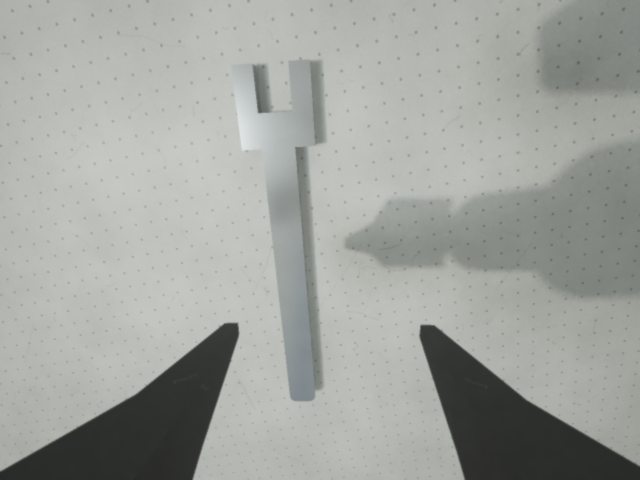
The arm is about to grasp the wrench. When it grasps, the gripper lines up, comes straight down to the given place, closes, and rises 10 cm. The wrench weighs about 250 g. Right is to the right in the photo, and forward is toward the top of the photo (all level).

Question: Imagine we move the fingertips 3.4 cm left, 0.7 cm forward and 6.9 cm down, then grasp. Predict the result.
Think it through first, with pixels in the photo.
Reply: Open fingertips: [207, 241] and [324, 241]
Their height above the table: 0.4 cm
Way in: clear.
The fingers overlap it by 0.5 cm from their tips.
Width at the pads: 1.5 cm
Once gripped, the pads press on it head-on.
Weight: about 250 g
Center of mass: [289, 243], 0.1 cm horizontally from the middle of where it's gripped
The pads can hold that.
Answer: It's held firmly, and lifts cleanly.
